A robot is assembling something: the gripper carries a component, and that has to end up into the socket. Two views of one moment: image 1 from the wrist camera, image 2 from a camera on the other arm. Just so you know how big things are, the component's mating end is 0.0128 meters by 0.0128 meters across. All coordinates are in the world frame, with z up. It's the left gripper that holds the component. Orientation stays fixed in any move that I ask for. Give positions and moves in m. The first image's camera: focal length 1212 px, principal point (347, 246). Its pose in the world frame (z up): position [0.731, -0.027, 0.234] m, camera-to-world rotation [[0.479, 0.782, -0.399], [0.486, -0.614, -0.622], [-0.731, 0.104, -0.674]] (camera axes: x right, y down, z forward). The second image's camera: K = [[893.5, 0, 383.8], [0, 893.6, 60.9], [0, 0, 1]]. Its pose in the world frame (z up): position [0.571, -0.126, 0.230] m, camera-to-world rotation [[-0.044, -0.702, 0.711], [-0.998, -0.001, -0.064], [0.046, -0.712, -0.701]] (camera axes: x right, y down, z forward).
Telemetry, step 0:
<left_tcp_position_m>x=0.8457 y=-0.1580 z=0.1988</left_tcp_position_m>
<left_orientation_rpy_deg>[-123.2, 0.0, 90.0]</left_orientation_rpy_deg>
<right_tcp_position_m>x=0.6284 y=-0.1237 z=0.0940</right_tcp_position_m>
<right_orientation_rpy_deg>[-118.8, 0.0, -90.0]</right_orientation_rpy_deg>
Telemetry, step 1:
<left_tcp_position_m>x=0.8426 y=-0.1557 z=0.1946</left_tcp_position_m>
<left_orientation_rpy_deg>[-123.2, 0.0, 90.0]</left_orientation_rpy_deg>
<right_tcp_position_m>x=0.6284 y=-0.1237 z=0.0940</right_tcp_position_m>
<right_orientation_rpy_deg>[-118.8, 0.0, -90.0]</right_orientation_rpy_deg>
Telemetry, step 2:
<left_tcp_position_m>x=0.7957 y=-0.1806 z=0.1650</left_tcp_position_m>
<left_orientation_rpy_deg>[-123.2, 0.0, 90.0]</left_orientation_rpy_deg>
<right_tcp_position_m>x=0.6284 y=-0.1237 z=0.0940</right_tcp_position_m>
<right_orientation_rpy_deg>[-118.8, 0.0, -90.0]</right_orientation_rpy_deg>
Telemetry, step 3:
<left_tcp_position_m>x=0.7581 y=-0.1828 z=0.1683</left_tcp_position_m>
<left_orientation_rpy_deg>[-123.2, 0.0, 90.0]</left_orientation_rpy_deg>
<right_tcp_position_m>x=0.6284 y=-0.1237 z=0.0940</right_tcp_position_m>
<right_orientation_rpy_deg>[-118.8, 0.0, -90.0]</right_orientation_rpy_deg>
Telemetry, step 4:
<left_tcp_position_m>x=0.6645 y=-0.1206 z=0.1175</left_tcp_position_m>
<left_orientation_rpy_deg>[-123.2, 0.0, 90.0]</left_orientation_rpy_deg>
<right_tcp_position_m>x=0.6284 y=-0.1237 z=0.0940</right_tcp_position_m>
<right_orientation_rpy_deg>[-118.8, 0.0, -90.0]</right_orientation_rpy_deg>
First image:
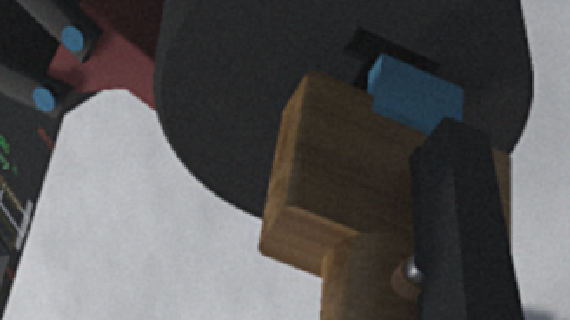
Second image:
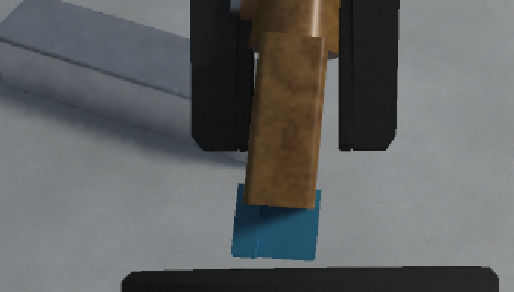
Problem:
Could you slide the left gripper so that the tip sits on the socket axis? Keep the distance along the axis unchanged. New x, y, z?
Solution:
x=0.6624 y=-0.1206 z=0.1207
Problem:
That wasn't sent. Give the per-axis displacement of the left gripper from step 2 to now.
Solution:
x=-0.1312 y=0.0600 z=-0.0475
